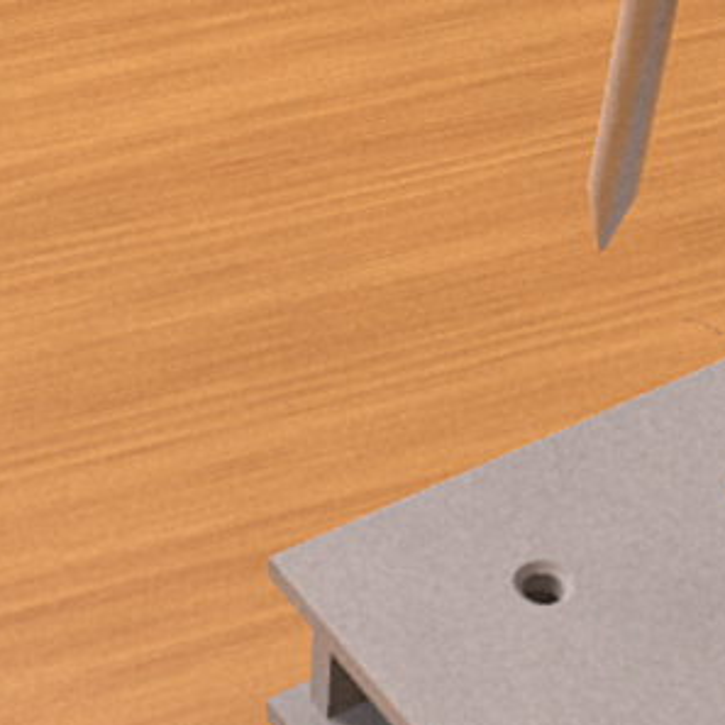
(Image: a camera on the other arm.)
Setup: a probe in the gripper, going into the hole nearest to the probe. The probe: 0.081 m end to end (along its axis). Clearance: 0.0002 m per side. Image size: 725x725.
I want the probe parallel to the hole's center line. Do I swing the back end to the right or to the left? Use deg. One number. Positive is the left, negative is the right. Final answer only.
1
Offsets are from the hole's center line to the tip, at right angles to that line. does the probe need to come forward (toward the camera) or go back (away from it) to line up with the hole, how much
back, 4 mm
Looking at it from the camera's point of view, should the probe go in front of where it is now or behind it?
behind
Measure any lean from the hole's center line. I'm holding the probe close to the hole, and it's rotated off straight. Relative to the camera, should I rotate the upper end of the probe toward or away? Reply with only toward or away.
away
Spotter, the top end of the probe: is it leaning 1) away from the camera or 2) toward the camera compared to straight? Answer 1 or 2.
2
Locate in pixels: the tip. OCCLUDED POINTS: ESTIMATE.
[601, 248]
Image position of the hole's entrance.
[544, 583]
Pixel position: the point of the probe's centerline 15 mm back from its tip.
[637, 68]
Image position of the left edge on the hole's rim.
[522, 579]
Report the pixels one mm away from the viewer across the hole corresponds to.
8.5
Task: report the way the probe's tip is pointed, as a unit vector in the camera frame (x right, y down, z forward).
[-0.06, 0.58, 0.81]
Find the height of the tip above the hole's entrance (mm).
38 mm
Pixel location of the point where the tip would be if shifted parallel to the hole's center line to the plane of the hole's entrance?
[538, 613]
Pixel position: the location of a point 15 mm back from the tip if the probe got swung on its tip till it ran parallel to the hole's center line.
[633, 60]
